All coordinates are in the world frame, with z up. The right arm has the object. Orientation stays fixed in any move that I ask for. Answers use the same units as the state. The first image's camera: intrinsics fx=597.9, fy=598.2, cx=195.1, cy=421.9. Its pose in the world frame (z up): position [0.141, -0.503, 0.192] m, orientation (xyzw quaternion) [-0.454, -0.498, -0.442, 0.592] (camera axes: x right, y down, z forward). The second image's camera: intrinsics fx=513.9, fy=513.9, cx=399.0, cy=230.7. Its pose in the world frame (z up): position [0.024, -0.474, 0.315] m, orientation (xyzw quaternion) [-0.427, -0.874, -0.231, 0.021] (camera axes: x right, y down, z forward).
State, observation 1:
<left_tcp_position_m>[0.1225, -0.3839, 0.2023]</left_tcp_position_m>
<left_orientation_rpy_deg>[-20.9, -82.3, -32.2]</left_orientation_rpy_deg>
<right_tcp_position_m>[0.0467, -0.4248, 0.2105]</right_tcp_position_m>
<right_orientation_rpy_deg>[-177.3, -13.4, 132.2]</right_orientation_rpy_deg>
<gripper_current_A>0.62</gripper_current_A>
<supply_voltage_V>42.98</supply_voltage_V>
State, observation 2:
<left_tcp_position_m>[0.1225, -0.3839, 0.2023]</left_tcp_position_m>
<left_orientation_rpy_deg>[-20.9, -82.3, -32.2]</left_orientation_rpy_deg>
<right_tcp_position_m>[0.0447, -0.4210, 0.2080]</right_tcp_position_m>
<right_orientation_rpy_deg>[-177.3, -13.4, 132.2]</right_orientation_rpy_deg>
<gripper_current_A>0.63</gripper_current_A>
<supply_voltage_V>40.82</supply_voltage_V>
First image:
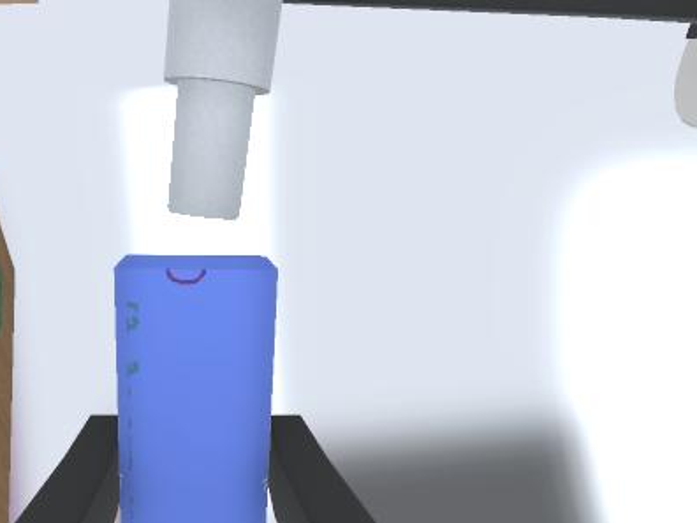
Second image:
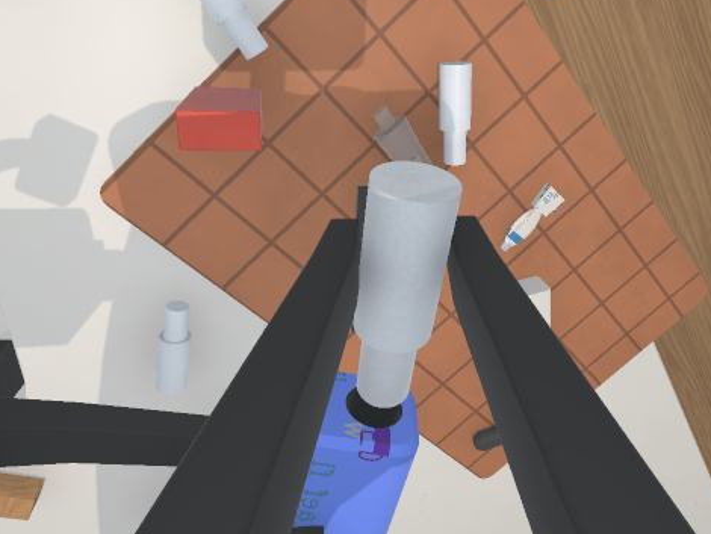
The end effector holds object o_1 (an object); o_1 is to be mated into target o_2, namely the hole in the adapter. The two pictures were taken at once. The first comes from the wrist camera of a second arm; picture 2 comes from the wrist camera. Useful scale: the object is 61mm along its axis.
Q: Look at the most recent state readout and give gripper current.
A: 0.63 A
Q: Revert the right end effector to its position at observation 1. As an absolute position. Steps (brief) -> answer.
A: Now at [0.0447, -0.4210, 0.2080]
Move by [0.0020, -0.0038, 0.0025]
x: 0.0447 + 0.0020 = 0.0467
y: -0.4210 - 0.0038 = -0.4248
z: 0.2080 + 0.0025 = 0.2105
Answer: [0.0467, -0.4248, 0.2105]
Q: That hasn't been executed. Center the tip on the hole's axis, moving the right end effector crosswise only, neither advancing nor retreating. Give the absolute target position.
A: [0.0448, -0.4214, 0.2070]
